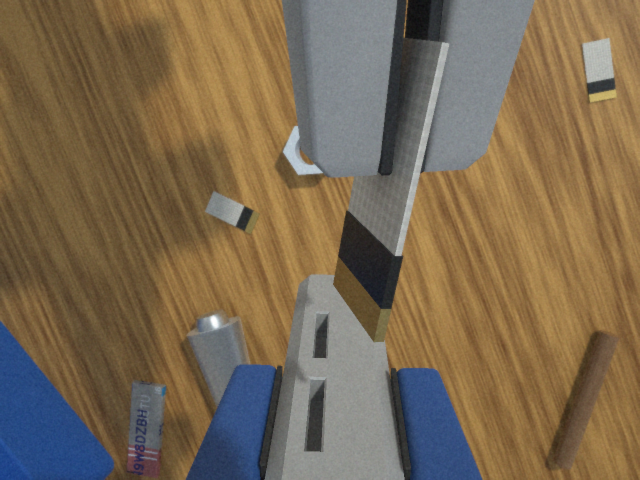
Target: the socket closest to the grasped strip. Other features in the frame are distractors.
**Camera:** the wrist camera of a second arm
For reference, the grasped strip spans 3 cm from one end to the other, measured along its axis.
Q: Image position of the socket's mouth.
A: [315, 410]
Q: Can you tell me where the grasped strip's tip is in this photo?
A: [356, 310]
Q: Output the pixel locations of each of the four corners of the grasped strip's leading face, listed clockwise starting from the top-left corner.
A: [332, 284], [341, 284], [383, 341], [373, 342]
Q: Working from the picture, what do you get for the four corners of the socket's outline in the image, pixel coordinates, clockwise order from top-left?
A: [310, 377], [324, 378], [321, 449], [303, 449]
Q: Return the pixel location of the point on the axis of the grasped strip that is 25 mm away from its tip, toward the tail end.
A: [400, 90]
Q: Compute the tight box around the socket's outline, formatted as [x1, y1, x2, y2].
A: [303, 377, 324, 449]
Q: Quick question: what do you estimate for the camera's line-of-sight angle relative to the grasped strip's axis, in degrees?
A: 62°
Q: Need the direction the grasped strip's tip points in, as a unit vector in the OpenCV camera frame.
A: [-0.16, 0.92, 0.36]
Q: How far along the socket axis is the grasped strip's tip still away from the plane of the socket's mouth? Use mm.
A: 16 mm
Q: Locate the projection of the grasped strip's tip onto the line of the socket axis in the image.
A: [315, 301]
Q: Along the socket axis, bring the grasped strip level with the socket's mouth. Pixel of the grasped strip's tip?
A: [352, 421]
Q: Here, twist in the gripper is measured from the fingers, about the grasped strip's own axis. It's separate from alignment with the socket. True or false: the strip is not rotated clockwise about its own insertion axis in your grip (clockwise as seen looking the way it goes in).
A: True
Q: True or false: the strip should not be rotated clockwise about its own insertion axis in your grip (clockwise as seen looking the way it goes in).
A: False
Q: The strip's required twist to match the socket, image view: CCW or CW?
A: CW
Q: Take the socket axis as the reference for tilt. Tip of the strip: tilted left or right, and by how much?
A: Left by 8°
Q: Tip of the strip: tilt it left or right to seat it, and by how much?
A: Right by 8°
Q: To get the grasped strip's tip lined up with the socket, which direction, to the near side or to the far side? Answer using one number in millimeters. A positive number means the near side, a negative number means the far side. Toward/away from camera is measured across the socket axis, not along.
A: -2
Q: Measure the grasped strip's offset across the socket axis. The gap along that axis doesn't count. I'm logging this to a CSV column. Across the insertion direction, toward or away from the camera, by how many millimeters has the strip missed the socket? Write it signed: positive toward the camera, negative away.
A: 2
